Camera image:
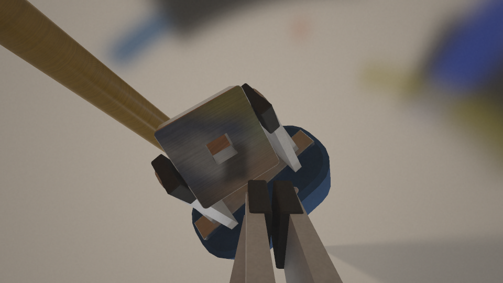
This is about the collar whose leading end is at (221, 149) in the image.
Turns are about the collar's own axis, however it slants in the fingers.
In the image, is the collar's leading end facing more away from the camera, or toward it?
Toward
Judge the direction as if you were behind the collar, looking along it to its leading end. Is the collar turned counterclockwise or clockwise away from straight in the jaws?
Counterclockwise
